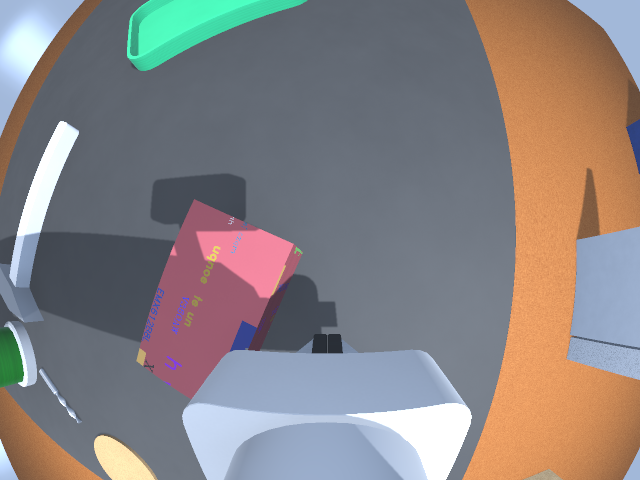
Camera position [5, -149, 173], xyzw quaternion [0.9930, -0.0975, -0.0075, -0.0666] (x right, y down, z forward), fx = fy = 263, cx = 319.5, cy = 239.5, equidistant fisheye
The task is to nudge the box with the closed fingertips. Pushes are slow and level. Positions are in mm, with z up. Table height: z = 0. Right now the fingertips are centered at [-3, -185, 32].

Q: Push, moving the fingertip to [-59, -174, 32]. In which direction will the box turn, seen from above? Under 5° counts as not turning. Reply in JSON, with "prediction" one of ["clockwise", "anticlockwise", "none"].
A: {"prediction": "clockwise"}

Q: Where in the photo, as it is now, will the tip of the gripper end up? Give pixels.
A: [226, 337]

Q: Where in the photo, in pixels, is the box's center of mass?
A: [218, 307]

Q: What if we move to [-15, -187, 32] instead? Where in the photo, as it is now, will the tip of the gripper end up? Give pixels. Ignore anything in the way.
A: [306, 349]

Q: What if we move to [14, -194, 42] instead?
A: [362, 356]

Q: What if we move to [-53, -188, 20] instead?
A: [246, 354]
